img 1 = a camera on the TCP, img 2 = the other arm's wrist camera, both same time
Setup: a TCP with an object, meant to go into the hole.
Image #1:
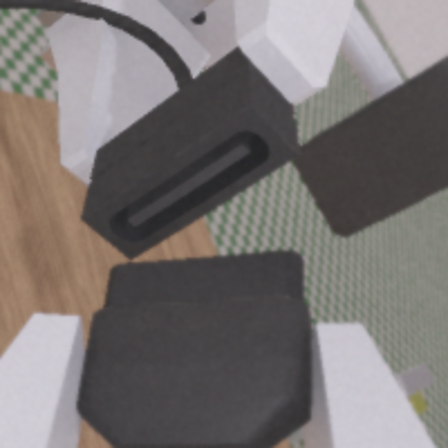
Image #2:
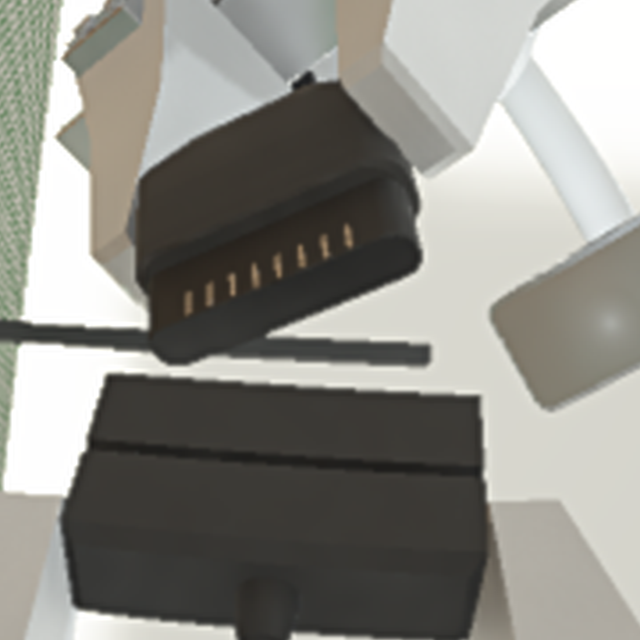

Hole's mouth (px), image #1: (186, 190)
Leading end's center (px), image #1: (205, 268)
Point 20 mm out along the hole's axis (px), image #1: (180, 271)
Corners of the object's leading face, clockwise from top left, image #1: (105, 263), (301, 246), (306, 271), (118, 285)
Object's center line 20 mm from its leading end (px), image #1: (195, 373)
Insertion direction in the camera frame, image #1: [0.14, -0.52, 0.84]
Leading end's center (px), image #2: (282, 304)
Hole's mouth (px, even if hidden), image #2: (290, 429)
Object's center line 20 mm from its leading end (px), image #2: (270, 193)
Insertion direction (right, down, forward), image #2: [-0.17, 0.52, -0.84]
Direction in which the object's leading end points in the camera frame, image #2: [0.00, 0.62, -0.78]
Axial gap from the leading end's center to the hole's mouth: 12 mm
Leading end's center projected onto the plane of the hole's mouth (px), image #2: (273, 371)
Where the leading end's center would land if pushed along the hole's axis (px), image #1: (207, 223)
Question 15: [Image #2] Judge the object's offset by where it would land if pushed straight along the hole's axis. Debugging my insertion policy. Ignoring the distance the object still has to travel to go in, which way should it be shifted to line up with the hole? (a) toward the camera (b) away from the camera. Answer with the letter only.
b
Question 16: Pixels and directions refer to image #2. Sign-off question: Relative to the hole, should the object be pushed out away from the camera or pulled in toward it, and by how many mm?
Out away from the camera, 8 mm
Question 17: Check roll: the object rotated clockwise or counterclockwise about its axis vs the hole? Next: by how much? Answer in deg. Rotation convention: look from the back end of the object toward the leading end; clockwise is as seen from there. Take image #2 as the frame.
27° clockwise
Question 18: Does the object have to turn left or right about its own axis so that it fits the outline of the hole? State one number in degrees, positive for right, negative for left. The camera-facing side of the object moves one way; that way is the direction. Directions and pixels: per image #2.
27
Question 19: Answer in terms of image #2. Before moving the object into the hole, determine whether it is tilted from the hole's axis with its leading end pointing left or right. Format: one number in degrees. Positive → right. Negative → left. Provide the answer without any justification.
10
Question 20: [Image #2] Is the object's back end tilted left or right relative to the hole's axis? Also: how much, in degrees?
10° left
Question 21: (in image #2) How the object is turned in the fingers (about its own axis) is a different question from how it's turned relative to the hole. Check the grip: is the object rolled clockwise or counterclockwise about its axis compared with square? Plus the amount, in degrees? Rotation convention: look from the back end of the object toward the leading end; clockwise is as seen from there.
15° counterclockwise
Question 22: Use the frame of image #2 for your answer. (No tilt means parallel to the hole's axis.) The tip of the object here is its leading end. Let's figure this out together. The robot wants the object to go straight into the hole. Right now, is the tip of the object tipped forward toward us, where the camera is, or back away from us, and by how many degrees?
Back away from us, 7 degrees.
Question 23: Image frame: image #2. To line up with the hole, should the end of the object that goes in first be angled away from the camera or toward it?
toward
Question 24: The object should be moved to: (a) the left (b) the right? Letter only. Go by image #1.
a
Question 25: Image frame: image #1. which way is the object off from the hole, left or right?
right
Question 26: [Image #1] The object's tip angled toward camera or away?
toward
